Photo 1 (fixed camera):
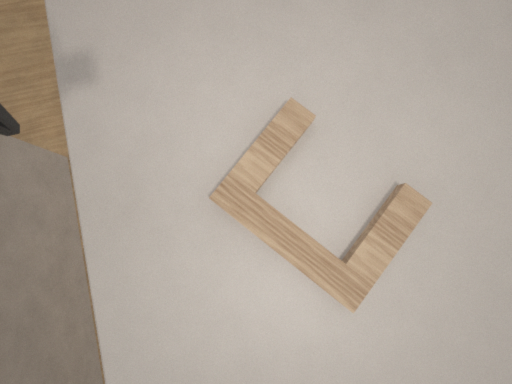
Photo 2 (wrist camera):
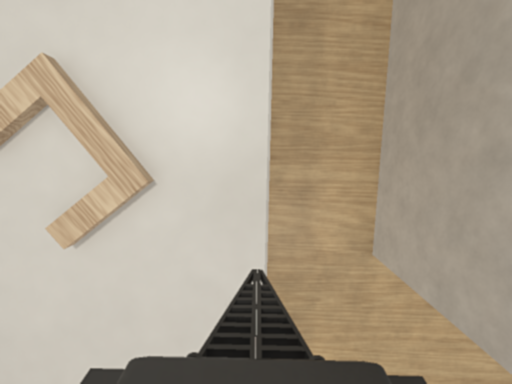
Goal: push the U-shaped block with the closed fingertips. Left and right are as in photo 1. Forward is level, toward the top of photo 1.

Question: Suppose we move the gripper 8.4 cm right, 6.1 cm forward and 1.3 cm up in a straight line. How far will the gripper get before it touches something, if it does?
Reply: All the way
